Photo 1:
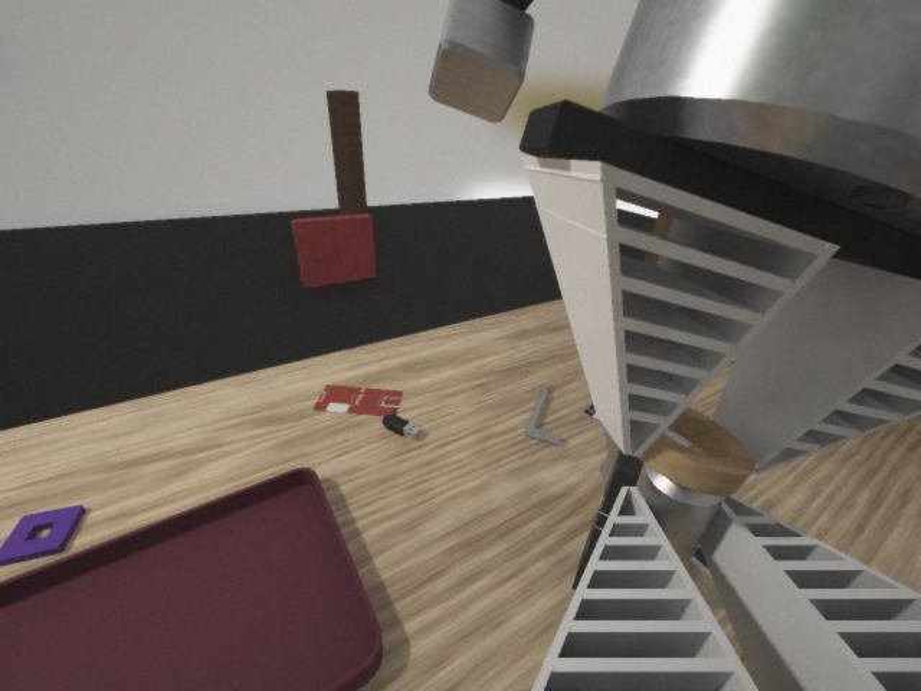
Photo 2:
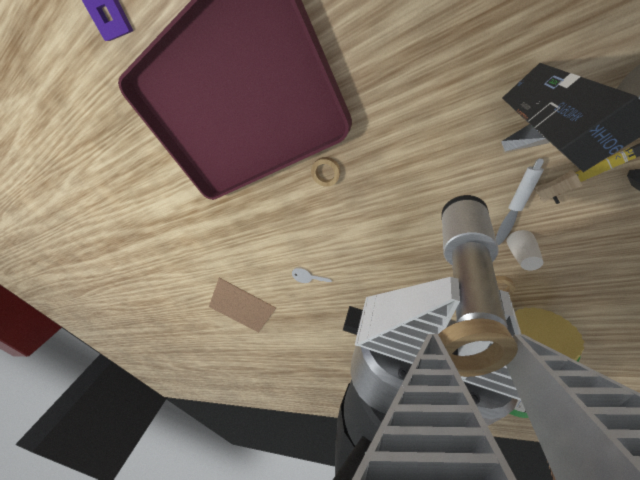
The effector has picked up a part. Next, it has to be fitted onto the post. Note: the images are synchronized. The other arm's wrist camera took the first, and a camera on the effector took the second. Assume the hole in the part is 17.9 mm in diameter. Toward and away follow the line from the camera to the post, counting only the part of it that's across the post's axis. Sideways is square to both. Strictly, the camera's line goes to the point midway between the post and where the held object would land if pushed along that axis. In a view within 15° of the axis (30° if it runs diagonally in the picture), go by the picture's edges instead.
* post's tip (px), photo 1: [686, 468]
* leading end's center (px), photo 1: [672, 449]
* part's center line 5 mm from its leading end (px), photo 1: [683, 431]
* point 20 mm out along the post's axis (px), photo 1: [716, 400]
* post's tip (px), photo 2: [482, 331]
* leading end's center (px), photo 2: [469, 341]
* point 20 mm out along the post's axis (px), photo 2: [490, 383]
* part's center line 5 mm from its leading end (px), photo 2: [475, 354]
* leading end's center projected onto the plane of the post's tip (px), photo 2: [467, 327]
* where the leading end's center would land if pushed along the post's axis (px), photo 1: [664, 469]
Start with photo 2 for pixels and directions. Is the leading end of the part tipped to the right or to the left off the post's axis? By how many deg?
left, 17.5°
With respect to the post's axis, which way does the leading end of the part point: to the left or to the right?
left
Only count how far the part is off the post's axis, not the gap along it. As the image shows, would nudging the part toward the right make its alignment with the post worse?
No
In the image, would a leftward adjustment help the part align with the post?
No
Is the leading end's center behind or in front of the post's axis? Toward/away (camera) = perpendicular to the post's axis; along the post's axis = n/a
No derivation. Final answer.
in front
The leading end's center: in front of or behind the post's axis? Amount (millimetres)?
in front, 2 mm
